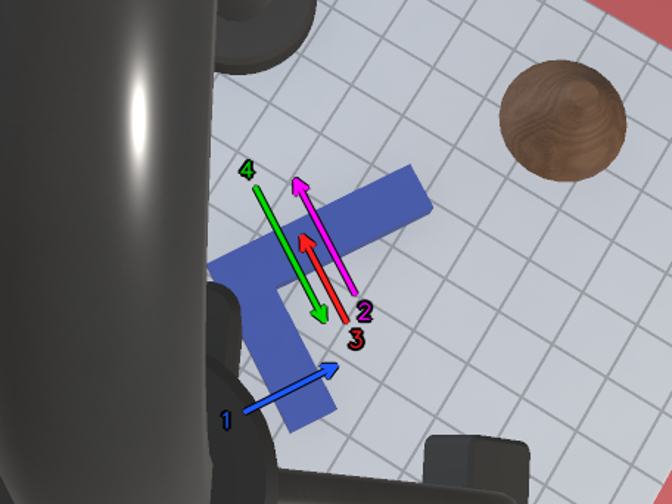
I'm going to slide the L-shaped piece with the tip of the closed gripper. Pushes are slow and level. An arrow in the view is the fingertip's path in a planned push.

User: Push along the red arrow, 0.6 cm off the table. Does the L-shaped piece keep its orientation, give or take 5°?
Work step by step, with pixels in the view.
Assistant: The push goes from (346, 321) to (302, 236).
In the view, it goes mostly up.
The center of mass is at (306, 282).
The push's line passes right of the center of mass.
Pushing up, right of the center of mass, turns it counterclockwise.
Answer: No
